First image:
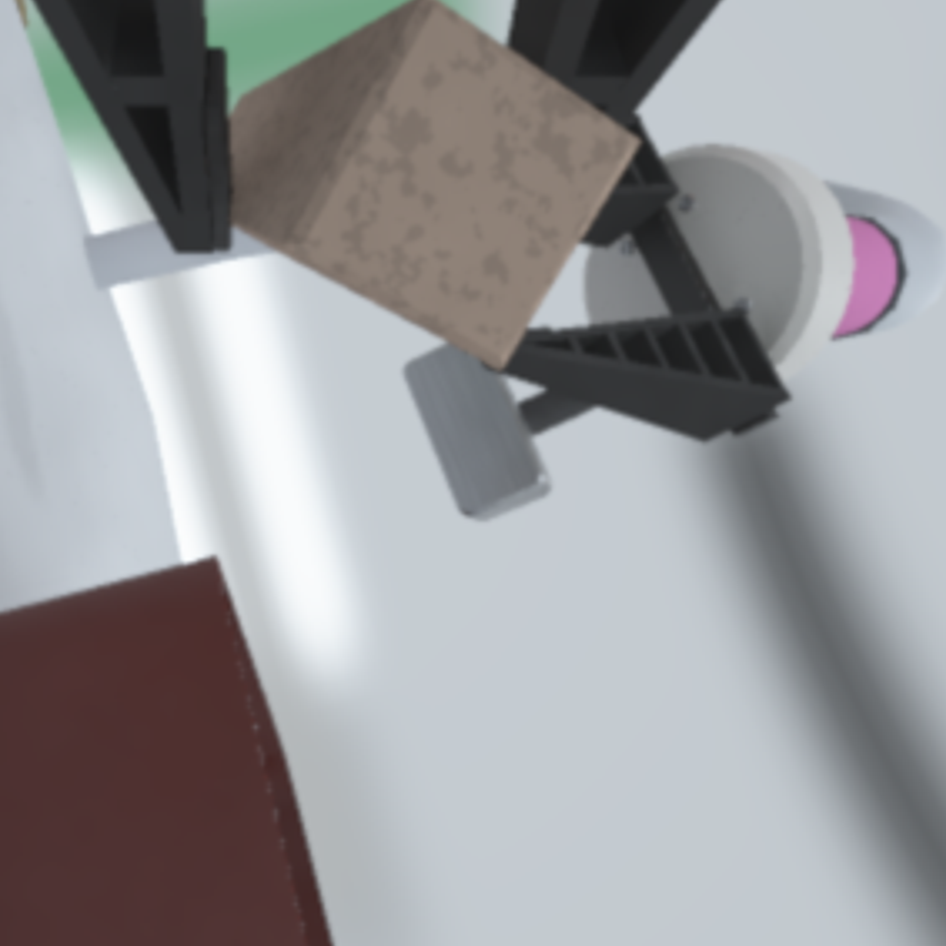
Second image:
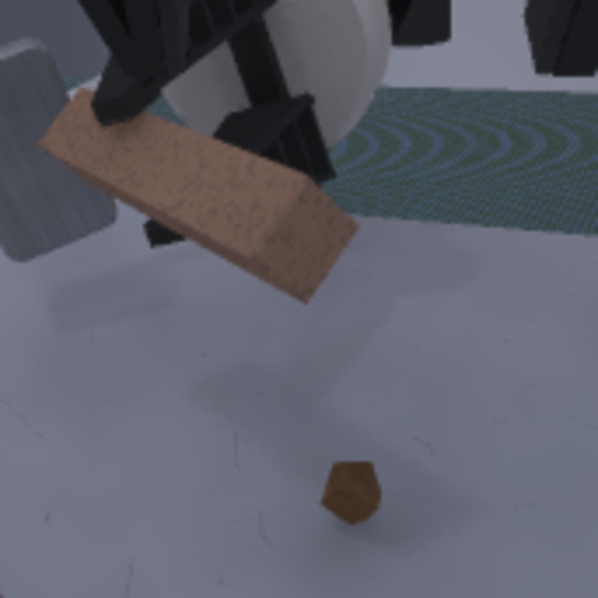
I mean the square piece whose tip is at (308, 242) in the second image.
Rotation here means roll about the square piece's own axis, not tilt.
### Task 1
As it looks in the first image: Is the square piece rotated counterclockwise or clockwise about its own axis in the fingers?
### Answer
clockwise

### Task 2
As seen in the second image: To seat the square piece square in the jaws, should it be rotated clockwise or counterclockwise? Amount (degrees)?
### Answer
30° clockwise

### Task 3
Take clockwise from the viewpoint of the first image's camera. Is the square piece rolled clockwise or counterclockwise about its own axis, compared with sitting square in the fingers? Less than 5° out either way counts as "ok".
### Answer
clockwise

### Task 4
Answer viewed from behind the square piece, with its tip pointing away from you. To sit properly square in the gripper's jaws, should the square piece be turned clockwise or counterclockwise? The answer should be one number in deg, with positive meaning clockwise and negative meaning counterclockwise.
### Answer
-30
